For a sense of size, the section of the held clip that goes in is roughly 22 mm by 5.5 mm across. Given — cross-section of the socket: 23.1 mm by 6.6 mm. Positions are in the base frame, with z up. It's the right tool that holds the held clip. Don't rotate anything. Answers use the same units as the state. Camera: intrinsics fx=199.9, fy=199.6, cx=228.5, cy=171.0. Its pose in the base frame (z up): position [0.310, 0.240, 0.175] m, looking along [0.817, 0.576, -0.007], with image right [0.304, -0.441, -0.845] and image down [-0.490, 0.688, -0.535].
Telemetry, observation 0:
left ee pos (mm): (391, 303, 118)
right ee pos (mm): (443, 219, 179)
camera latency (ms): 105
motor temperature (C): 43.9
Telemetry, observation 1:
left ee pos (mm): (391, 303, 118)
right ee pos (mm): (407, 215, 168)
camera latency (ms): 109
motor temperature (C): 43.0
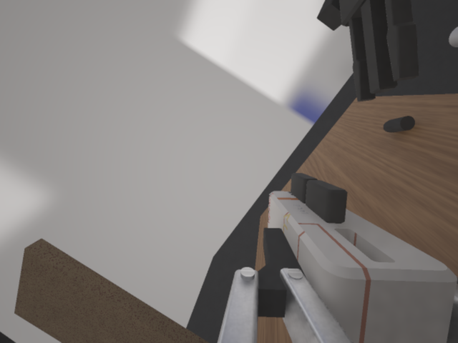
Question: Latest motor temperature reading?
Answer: 43.0 C
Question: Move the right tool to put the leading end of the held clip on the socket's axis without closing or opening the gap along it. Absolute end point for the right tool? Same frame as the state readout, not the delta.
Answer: (402, 215, 172)
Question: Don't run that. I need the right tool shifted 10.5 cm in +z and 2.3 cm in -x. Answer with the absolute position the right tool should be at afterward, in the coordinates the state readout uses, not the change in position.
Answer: (384, 215, 273)
